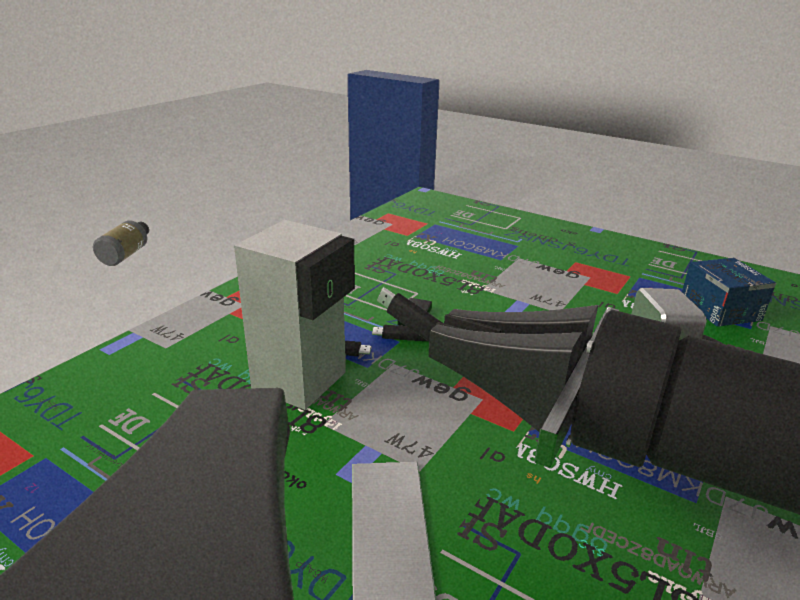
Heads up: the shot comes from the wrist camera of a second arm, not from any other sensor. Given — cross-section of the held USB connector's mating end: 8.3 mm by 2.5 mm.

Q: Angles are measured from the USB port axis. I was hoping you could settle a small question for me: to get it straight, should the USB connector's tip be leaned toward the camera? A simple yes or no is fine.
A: No
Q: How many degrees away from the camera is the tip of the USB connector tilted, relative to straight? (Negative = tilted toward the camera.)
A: -11°
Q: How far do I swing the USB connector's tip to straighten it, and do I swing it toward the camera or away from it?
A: 11°, away from the camera
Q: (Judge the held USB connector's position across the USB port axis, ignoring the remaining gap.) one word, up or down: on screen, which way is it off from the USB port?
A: up
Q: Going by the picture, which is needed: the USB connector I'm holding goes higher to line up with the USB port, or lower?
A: lower
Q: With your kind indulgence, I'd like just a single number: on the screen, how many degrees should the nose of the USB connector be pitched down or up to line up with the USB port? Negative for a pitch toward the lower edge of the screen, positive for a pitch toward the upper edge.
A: -18°
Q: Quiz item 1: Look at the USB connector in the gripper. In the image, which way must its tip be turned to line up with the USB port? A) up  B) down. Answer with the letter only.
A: B
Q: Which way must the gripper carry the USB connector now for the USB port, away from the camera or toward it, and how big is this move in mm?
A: Away from the camera, 25 mm.
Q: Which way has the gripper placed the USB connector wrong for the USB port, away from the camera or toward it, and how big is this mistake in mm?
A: Toward the camera, 25 mm.
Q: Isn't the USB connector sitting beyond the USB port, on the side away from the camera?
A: No
